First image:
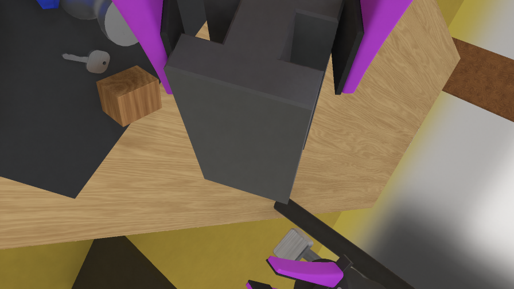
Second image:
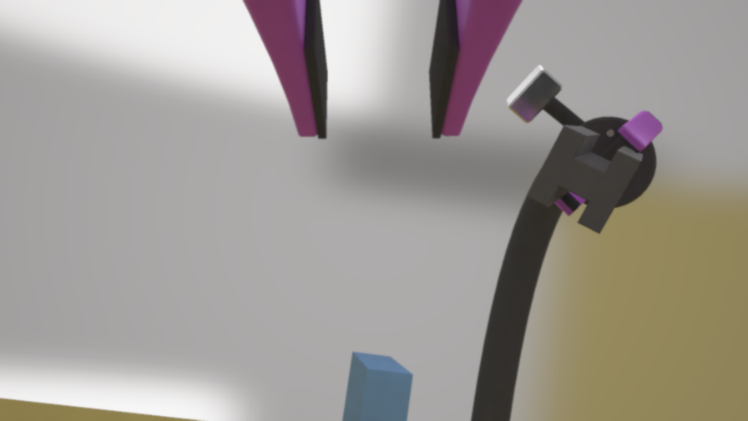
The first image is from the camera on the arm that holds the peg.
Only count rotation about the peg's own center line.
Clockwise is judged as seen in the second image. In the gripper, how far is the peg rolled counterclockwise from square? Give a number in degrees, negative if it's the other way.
18
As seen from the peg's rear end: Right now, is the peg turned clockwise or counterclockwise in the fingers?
Clockwise
